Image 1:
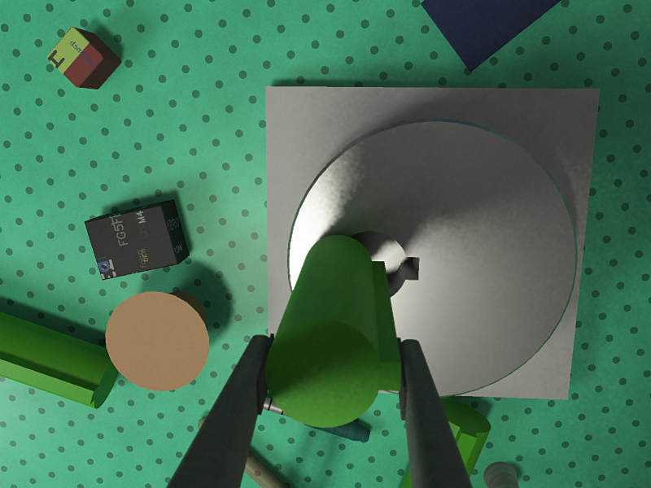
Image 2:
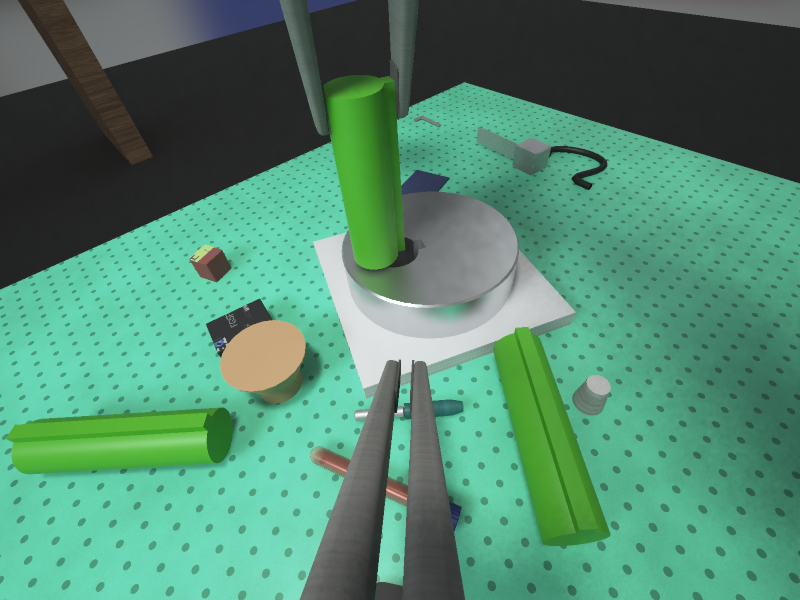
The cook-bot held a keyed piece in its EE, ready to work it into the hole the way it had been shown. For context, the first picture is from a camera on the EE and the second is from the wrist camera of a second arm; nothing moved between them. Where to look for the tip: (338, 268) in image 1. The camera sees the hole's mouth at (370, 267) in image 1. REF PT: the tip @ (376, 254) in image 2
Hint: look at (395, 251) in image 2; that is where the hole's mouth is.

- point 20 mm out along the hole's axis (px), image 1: (370, 280)
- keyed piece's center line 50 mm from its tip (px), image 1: (332, 305)
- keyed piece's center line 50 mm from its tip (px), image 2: (367, 189)
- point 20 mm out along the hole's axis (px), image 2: (393, 227)
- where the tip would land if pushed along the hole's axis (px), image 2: (376, 257)
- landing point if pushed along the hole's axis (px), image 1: (338, 267)

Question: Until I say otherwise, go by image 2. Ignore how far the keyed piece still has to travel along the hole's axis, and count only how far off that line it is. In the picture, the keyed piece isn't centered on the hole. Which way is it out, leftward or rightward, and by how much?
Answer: Leftward, 13.2 mm

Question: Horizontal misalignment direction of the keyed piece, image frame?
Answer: left
